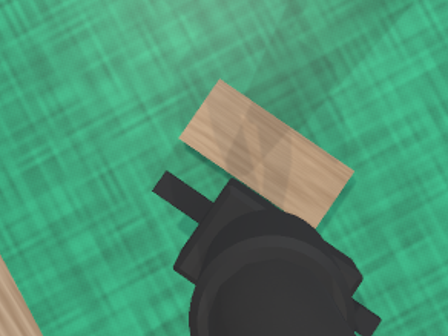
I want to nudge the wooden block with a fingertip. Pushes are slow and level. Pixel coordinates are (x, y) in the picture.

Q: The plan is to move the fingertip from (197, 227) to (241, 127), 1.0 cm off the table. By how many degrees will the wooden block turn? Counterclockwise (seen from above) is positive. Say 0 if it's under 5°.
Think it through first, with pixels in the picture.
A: In the picture, it goes mostly up.
The center of mass is at (266, 153).
The push's line passes left of the center of mass.
Pushing up, left of the center of mass, turns it clockwise.
Answer: -31
